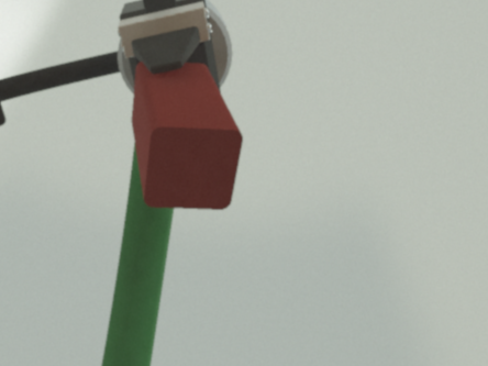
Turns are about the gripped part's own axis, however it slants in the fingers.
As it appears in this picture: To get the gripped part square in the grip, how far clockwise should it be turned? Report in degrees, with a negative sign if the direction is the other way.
-17
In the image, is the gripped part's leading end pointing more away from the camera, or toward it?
toward
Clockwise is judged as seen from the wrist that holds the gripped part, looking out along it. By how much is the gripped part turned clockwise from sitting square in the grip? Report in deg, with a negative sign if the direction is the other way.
-17
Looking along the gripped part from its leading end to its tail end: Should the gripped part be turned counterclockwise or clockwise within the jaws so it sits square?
counterclockwise
